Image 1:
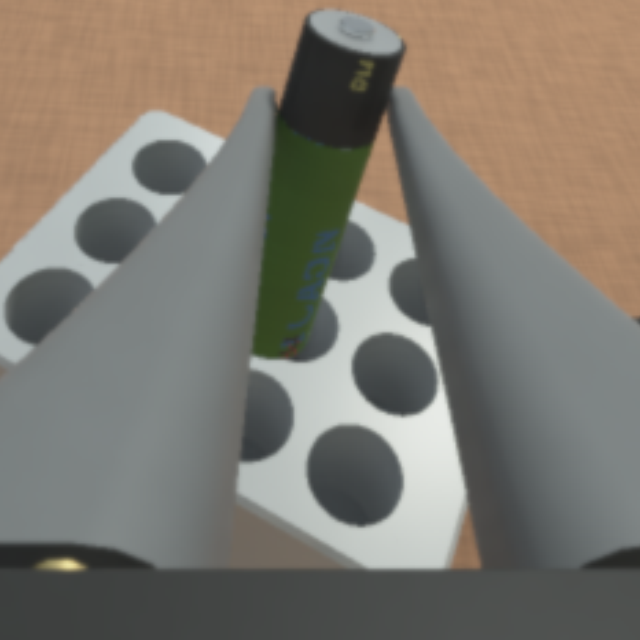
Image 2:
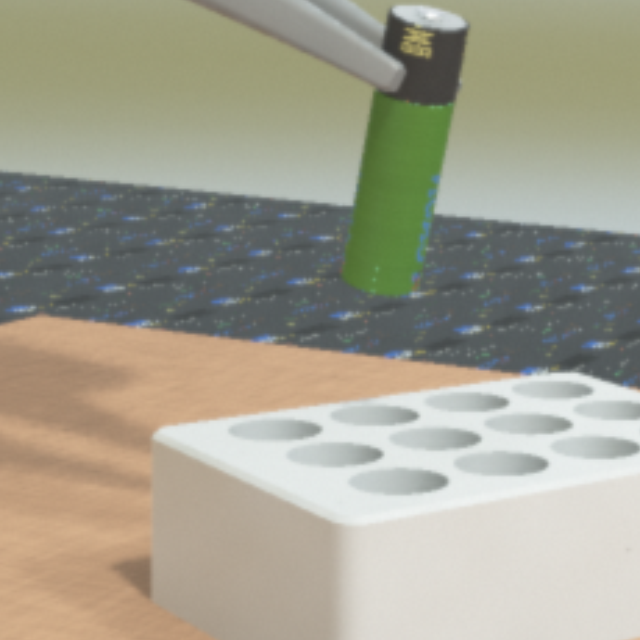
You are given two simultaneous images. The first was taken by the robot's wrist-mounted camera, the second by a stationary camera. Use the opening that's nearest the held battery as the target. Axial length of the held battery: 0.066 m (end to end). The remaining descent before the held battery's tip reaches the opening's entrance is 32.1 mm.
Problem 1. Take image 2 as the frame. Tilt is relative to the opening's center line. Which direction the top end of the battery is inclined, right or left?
It is inclined to the right.

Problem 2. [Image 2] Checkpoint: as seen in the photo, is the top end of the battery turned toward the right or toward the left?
right

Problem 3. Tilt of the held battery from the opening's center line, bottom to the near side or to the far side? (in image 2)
Far side

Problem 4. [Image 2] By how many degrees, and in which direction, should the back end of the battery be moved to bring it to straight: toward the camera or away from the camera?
13°, away from the camera

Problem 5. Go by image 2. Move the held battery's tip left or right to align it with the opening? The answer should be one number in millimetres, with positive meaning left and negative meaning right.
1

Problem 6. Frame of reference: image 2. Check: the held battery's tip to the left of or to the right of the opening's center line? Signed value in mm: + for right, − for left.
1

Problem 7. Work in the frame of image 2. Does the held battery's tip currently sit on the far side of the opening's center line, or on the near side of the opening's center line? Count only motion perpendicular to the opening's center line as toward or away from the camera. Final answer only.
Far side

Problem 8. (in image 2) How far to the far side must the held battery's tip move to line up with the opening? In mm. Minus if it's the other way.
-1

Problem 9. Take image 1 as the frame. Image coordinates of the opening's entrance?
x=246, y=413

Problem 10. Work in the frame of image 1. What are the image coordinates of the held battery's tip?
x=263, y=325

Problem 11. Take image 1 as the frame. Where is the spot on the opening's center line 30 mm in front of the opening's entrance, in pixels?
x=267, y=331

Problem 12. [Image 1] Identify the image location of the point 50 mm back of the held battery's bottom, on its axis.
x=332, y=106

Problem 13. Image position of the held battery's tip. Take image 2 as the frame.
x=380, y=280

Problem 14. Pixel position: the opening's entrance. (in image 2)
x=374, y=415

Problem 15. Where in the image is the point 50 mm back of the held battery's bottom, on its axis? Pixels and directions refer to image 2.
x=417, y=79

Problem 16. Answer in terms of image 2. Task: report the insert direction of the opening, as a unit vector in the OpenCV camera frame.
[-0.05, 0.99, 0.14]

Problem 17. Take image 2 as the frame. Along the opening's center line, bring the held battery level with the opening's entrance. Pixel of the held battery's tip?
x=377, y=414

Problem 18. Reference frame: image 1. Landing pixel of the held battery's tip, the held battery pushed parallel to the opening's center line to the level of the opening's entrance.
x=241, y=413
